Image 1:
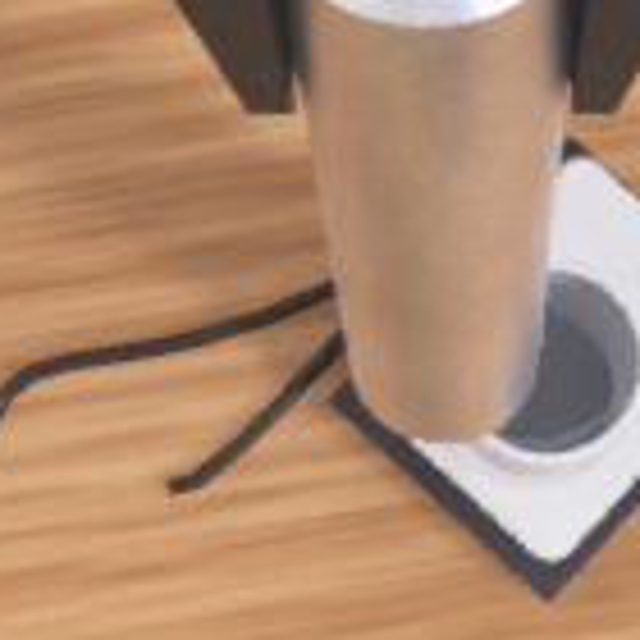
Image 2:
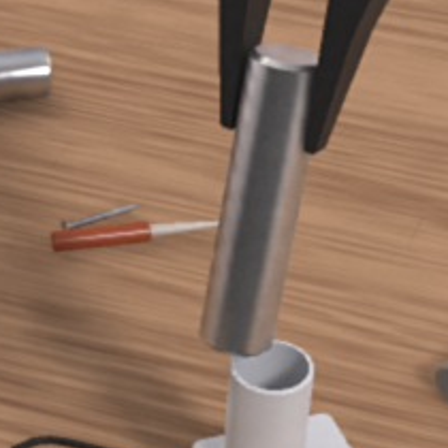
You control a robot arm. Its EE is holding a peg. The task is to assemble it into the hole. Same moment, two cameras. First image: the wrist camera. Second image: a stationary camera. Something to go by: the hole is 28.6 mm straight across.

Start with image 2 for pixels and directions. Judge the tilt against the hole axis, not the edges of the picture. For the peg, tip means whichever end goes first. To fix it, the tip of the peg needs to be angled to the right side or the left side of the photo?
It needs to be angled to the right side.

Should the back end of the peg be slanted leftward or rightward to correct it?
It should be slanted leftward.
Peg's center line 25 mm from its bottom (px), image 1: (442, 290)
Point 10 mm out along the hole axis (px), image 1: (552, 354)
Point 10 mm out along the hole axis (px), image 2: (273, 345)
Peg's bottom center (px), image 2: (234, 342)
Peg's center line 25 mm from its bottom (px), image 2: (246, 282)
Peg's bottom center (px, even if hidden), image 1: (444, 359)

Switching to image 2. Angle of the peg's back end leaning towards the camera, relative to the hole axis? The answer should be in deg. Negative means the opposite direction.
-15

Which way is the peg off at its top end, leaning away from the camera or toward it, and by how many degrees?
Away from the camera, 15°
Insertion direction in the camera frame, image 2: [-0.03, 0.74, 0.67]
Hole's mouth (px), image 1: (548, 361)
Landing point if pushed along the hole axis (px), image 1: (444, 363)

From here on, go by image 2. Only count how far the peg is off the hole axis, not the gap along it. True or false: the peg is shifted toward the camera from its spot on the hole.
False

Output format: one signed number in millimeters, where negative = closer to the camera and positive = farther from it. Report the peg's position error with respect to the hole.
5.9
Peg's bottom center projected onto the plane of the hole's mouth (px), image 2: (233, 352)
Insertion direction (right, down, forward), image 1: [0.00, -0.01, 1.00]
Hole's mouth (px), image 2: (272, 365)
